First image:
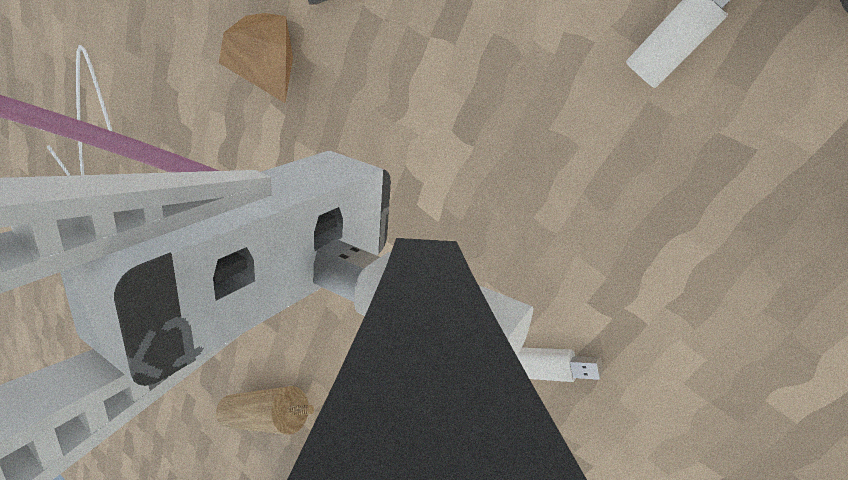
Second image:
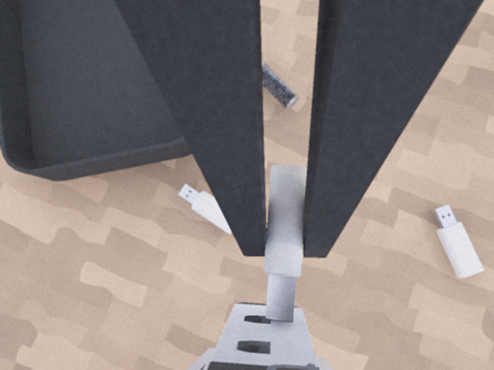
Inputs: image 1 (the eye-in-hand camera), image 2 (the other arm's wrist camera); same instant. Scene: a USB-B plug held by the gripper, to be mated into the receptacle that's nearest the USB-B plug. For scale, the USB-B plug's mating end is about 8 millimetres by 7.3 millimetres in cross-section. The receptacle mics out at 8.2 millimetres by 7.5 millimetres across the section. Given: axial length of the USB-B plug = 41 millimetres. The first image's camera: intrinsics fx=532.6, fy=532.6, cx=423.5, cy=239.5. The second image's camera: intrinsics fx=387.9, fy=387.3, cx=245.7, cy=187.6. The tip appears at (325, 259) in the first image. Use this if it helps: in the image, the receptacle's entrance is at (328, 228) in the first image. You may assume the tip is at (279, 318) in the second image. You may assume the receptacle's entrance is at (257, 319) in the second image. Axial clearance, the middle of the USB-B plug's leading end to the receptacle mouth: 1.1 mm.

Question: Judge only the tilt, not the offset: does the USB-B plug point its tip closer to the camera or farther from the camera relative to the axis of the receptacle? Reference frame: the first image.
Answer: Closer

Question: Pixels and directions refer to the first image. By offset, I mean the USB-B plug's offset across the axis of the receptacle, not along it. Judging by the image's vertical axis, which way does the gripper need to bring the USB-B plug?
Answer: Up

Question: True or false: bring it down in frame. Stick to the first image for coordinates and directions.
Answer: False

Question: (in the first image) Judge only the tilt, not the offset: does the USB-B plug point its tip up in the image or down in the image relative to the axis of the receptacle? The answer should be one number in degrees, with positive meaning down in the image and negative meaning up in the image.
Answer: +2

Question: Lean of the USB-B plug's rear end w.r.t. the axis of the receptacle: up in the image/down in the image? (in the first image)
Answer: Up

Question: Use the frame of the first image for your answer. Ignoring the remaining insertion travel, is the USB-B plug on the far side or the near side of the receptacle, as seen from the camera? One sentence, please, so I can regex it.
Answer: It is on the far side.

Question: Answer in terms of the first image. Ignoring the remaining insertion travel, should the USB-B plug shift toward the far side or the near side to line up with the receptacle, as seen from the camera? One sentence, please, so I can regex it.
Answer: It should shift toward the near side.
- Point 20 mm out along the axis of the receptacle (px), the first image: (409, 263)
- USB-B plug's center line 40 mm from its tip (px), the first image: (508, 338)
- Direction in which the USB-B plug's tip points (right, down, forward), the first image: [-0.86, -0.33, 0.40]
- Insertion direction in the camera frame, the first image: [-0.82, -0.33, 0.47]
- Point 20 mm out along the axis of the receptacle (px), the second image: (261, 247)
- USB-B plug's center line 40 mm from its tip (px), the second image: (288, 174)
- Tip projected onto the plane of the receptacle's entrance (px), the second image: (279, 322)
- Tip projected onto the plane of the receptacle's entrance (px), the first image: (322, 257)

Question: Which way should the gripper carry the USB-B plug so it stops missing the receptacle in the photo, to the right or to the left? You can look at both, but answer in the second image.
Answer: It should carry it to the left.

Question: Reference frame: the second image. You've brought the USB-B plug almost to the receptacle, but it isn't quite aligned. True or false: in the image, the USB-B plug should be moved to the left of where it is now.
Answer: True
